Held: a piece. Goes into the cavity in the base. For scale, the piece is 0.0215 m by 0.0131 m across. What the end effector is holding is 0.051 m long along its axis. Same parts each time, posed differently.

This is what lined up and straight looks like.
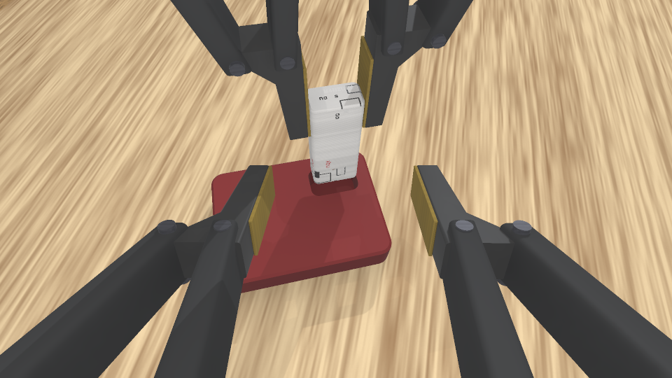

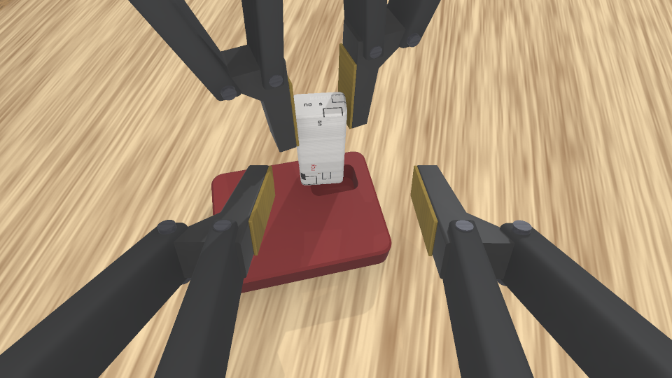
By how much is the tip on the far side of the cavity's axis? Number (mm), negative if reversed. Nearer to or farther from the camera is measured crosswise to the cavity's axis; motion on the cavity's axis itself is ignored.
+1.9
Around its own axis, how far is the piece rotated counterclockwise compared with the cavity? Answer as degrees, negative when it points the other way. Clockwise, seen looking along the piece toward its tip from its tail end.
-7
